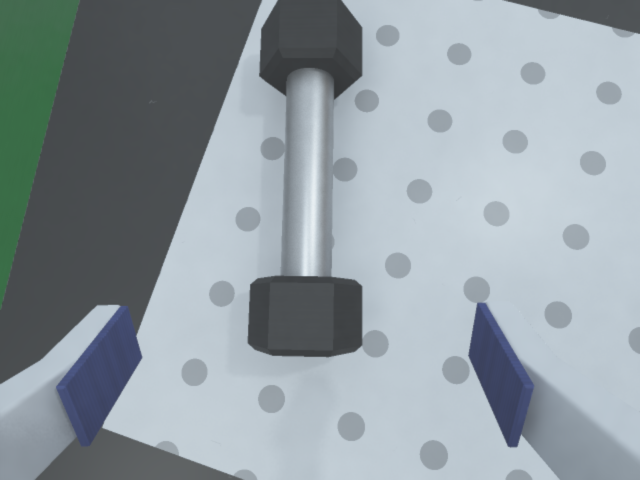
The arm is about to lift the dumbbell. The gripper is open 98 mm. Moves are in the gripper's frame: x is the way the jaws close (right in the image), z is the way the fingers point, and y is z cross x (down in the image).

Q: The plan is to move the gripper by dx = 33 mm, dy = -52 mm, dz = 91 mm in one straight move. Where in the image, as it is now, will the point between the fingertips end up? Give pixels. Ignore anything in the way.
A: (385, 99)

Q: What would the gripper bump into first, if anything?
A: Nothing

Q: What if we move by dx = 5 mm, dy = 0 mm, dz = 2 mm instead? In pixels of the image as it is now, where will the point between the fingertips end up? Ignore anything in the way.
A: (317, 325)

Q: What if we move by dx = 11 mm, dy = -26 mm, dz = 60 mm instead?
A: (335, 180)
